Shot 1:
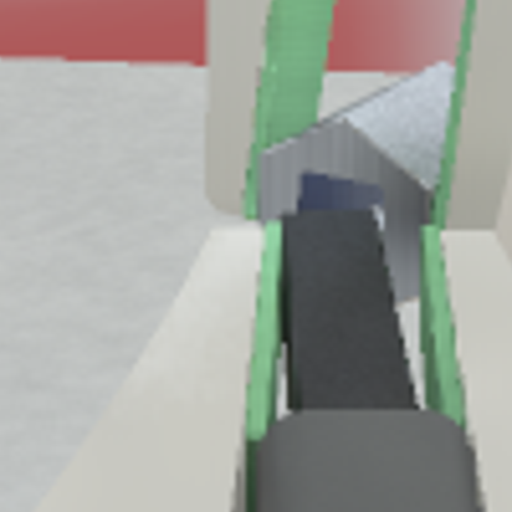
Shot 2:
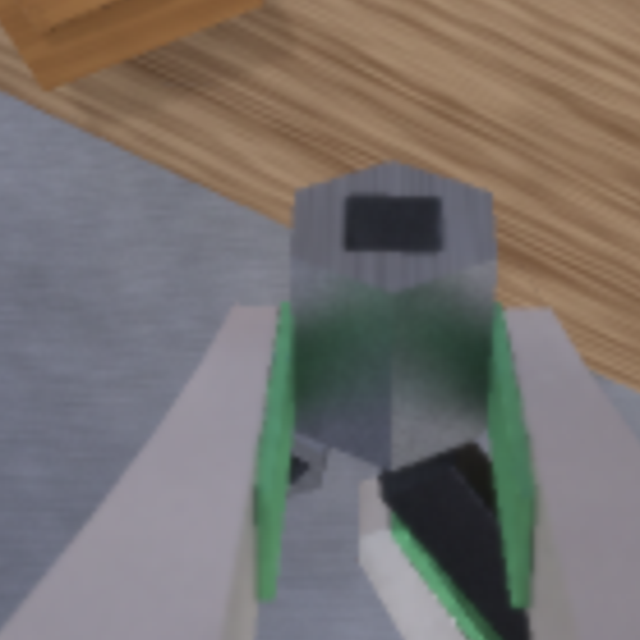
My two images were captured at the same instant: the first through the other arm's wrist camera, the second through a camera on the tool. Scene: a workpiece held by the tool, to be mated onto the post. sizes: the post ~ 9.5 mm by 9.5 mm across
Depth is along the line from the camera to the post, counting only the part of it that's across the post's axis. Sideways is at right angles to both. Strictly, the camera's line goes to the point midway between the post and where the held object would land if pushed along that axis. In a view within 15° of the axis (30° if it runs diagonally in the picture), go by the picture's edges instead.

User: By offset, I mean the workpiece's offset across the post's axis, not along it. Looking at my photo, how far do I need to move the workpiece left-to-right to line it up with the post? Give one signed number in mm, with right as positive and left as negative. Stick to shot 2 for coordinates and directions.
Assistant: -1.6 mm

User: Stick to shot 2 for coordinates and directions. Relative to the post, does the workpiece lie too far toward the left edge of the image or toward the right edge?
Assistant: It lies too far toward the right edge.

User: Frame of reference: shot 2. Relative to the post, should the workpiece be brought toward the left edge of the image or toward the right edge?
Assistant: It should be brought toward the left edge.

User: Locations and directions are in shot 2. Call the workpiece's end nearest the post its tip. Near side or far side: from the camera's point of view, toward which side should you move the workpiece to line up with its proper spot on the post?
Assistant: Far side

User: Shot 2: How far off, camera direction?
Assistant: 0.8 mm too close to the camera.

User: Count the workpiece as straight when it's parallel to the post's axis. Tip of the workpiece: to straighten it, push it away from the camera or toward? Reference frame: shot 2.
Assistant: Toward

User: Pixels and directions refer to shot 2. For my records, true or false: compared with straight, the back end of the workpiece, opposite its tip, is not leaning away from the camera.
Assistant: True

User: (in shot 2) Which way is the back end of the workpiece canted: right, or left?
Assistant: It's canted right.
